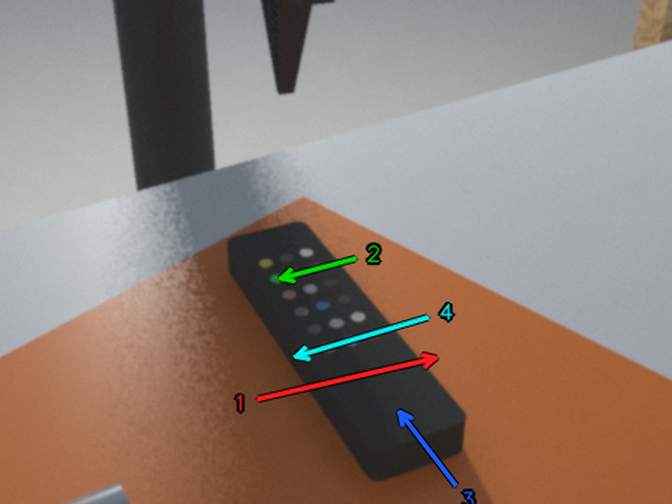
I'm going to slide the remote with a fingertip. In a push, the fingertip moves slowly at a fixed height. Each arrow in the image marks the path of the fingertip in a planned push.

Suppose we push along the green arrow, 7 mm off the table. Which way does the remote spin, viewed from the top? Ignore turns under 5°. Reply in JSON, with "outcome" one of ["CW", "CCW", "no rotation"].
{"outcome": "CCW"}
